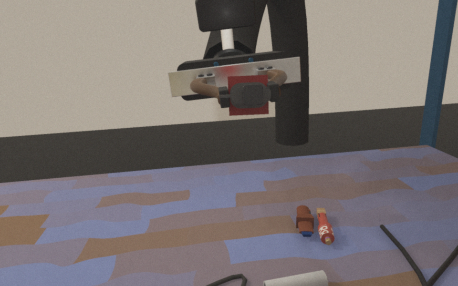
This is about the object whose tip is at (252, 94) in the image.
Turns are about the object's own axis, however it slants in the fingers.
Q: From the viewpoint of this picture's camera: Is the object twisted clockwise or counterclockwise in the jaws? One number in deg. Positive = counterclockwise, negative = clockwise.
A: -4
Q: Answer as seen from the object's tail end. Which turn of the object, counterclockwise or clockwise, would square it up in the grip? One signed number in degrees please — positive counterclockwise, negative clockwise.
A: -4
